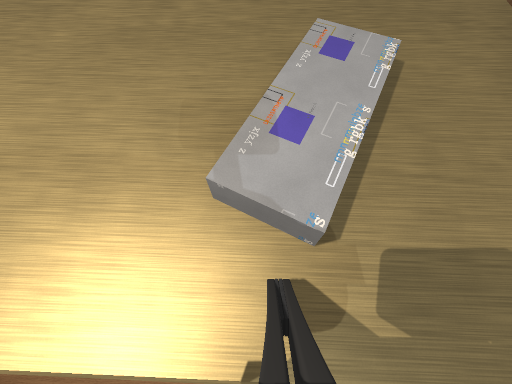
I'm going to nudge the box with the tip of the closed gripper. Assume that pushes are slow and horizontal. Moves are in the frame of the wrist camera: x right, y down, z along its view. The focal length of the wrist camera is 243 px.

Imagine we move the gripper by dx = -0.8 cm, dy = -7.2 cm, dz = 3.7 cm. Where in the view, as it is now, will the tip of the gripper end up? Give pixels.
[261, 152]

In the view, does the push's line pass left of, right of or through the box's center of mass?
Left of it

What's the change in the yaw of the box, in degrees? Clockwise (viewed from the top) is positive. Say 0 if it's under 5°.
12

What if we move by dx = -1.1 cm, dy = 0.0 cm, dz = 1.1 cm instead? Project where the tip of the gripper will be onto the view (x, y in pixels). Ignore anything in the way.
[255, 278]

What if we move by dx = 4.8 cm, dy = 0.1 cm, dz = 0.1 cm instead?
[374, 287]
